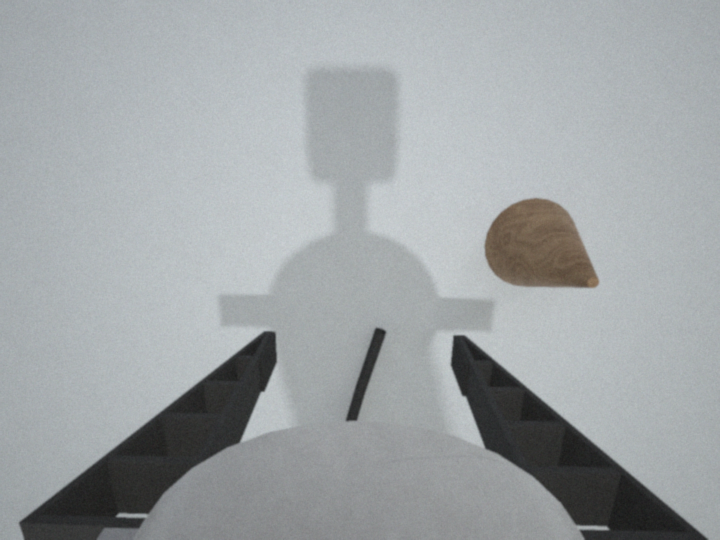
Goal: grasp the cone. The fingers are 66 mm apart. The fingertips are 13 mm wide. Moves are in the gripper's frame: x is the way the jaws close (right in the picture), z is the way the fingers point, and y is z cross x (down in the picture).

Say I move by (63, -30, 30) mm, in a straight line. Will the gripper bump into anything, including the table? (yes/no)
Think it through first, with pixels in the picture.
Path of the gripper's tip: (363, 348) to (515, 252)
Height above the table: 41 mm to 11 mm
After 38 mm, a finger hits the cone at (540, 284).
Answer: yes
